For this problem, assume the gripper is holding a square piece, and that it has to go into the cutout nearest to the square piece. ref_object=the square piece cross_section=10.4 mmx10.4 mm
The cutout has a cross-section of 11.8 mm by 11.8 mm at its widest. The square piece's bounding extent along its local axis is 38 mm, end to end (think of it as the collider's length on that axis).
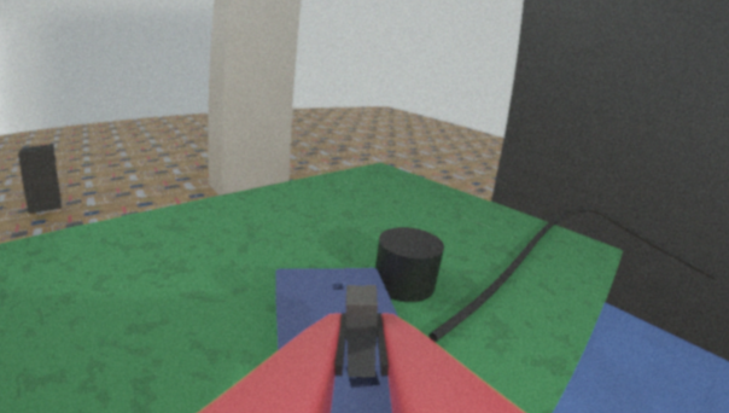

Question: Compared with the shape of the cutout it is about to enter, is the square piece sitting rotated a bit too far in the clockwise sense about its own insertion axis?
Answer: Yes
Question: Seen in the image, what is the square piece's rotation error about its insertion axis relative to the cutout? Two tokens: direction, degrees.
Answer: clockwise 12
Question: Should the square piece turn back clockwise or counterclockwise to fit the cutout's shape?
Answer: counterclockwise
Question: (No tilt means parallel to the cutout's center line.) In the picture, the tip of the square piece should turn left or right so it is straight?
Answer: left
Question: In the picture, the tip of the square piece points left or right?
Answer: right
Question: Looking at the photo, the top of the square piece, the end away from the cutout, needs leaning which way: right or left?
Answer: right
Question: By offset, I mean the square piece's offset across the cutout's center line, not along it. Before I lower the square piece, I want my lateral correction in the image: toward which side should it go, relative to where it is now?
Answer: The right.
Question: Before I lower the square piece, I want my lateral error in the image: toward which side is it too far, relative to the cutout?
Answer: The left.
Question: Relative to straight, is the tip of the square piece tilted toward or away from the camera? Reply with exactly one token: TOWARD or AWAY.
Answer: AWAY
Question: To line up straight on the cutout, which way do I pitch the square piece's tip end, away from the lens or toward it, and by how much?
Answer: Toward the lens, 4°
